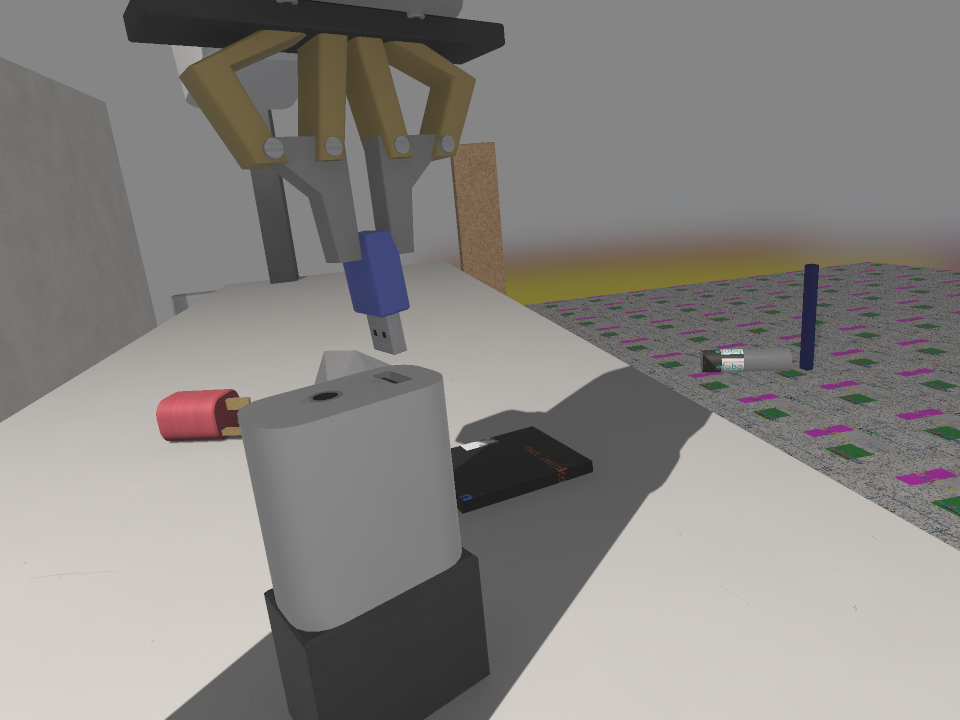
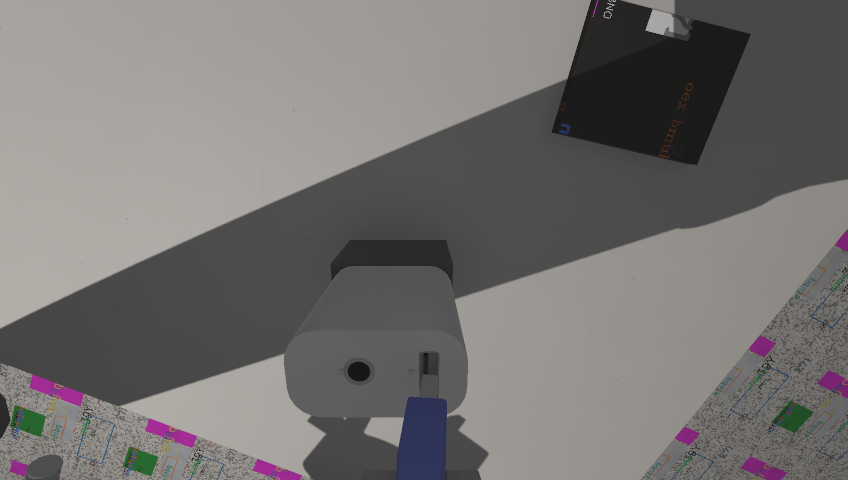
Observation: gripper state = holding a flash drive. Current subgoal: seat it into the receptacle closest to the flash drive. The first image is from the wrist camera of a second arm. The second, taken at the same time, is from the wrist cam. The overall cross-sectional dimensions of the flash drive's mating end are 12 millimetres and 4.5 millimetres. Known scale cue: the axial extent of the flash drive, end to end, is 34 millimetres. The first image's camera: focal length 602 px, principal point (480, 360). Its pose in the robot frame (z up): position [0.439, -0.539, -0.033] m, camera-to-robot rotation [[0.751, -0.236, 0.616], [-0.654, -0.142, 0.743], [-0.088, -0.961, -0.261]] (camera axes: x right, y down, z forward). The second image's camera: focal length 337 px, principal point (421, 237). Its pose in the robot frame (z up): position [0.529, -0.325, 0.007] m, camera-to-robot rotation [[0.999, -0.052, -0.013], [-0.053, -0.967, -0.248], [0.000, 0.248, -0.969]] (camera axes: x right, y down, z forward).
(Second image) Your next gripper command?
Tilt the flash drive's tail end 5 degrees right, pivoting on its tip. Shift the flash drive 0.7 mm to the near side. Then guide it straight in.
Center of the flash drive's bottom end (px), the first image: (390, 350)
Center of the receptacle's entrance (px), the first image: (392, 377)
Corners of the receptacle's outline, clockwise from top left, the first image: (374, 375), (389, 371), (411, 379), (395, 383)
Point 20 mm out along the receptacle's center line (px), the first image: (383, 311)
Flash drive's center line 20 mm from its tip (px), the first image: (375, 283)
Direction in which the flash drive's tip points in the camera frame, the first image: [0.16, 0.94, 0.31]
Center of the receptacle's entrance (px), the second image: (429, 371)
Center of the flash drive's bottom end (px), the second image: (430, 392)
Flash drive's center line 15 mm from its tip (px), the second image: (426, 436)
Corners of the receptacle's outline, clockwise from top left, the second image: (420, 353), (437, 353), (437, 389), (420, 389)
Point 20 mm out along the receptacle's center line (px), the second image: (430, 423)
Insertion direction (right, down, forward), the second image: [0.00, -0.25, 0.97]
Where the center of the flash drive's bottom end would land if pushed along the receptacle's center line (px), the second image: (429, 373)
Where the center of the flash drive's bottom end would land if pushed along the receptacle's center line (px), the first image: (394, 377)

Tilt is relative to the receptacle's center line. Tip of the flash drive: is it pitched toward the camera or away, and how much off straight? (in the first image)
Away, 2°

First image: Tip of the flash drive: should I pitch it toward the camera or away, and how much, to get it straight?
Toward, 2°
